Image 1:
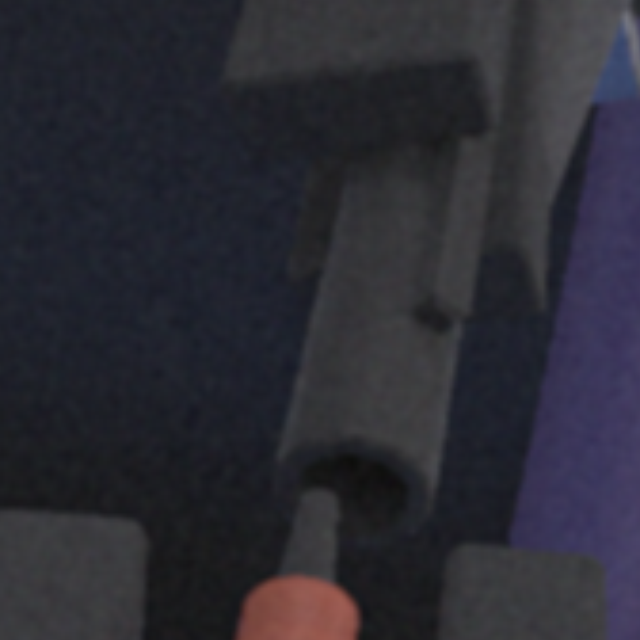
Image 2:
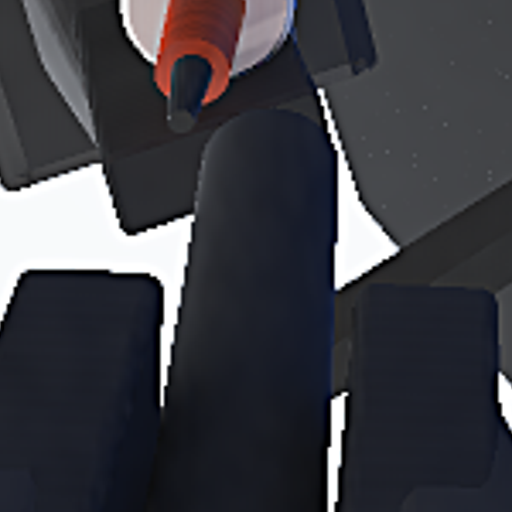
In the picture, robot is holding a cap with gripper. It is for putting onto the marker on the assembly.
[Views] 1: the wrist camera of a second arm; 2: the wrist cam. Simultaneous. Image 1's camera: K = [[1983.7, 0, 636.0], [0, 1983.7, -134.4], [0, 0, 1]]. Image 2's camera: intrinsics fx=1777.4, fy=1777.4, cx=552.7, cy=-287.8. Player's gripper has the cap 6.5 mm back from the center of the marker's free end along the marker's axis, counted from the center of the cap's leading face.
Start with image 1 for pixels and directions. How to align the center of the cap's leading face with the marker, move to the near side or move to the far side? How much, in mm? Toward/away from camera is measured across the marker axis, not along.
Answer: near side, 7 mm
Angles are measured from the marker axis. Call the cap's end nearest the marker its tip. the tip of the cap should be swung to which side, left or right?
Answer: right
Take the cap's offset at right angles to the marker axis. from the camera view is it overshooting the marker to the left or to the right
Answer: to the right
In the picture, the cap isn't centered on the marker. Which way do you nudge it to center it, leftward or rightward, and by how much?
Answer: Leftward, 2 mm
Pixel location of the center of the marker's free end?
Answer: (319, 501)
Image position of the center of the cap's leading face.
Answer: (352, 495)
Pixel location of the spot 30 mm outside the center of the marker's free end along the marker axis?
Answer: (378, 147)
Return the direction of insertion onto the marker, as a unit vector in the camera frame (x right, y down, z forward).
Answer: [0.01, 0.51, -0.86]
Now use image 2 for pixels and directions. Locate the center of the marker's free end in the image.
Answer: (180, 121)
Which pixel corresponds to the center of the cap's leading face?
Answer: (271, 165)
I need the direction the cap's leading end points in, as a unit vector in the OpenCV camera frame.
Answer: [-0.09, -0.32, 0.94]
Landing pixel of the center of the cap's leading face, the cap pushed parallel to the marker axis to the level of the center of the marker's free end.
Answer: (277, 117)
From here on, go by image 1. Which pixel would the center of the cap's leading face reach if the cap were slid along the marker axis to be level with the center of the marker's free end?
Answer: (338, 587)
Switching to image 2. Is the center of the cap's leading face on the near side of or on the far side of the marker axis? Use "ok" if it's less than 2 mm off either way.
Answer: ok
